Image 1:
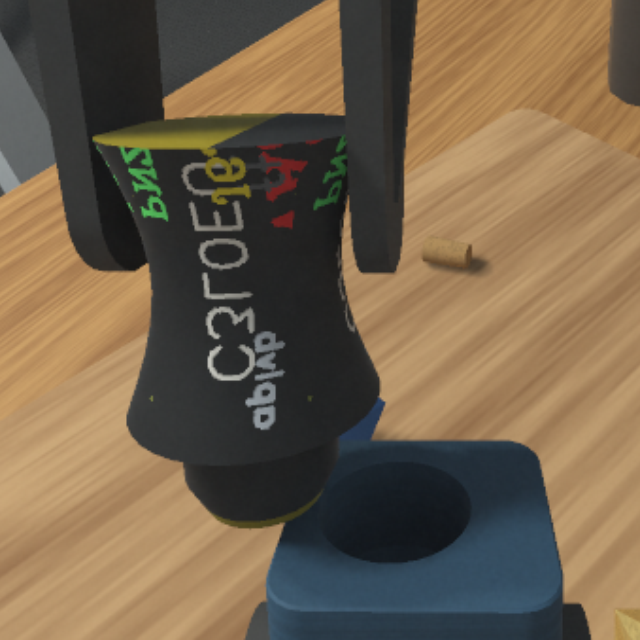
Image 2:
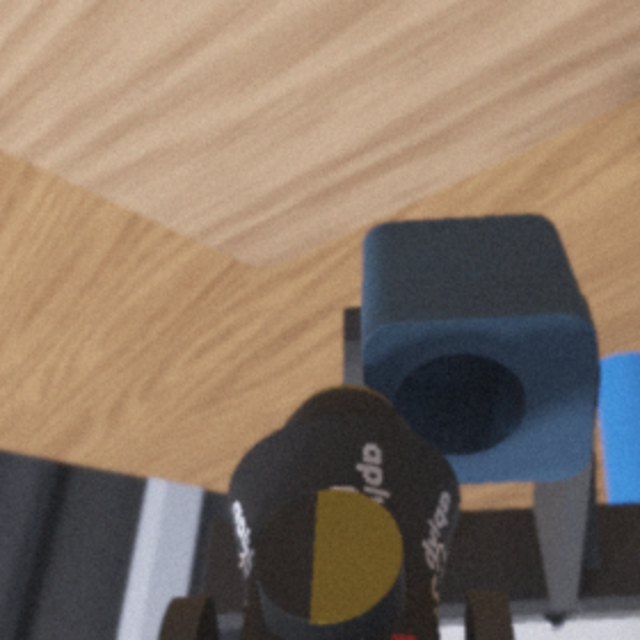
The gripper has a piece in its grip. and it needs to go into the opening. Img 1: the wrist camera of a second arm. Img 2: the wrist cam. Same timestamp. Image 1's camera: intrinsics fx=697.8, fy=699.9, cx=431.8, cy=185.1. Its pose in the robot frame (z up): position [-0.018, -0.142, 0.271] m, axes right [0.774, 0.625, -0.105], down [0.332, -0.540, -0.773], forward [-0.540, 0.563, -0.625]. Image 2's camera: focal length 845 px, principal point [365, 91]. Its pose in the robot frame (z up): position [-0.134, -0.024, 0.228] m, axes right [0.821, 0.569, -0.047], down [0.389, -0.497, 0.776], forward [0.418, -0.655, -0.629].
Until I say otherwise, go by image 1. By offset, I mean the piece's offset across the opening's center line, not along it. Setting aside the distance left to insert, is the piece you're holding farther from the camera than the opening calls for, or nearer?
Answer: Farther
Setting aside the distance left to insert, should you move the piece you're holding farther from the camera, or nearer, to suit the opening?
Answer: Nearer
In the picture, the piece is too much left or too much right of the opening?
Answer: Too much left
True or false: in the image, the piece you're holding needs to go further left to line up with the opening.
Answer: False
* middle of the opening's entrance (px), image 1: [395, 507]
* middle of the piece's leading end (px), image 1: [266, 489]
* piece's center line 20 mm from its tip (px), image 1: [254, 339]
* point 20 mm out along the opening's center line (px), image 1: [390, 357]
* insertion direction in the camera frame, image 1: [0.02, 0.98, 0.21]
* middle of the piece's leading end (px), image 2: [346, 423]
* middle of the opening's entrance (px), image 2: [459, 406]
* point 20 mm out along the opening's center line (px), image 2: [477, 530]
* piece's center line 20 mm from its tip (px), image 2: [342, 553]
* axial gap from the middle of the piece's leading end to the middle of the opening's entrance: 2.3 mm
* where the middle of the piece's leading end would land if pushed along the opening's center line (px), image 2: [346, 411]
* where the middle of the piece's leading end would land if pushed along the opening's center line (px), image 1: [267, 505]
